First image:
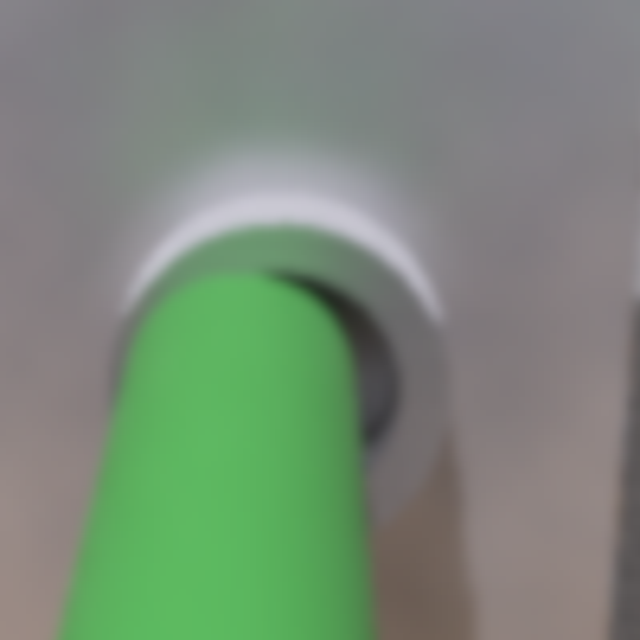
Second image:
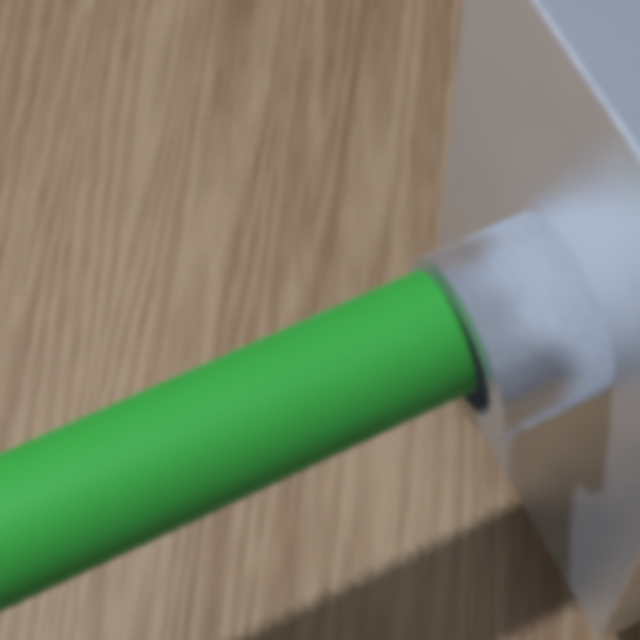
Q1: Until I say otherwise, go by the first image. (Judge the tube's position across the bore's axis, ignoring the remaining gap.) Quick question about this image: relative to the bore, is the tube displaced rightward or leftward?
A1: It's displaced leftward.

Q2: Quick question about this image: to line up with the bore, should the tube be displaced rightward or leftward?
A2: It should be displaced rightward.
